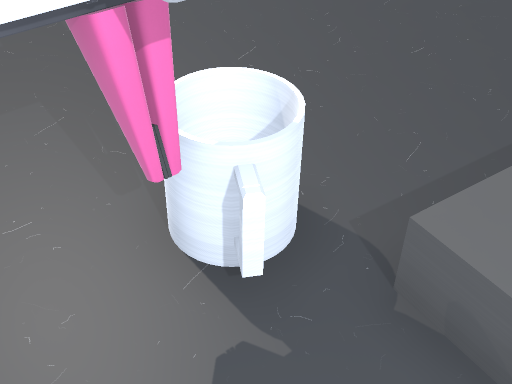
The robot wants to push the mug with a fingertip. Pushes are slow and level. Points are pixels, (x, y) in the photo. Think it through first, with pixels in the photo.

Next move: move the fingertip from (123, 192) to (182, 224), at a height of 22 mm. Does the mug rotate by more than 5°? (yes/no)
Center of mass: (233, 180)
Looking along the push, its line passes 37 mm right of the center of mass.
Pushing on the right turns it counterclockwise.
Answer: yes
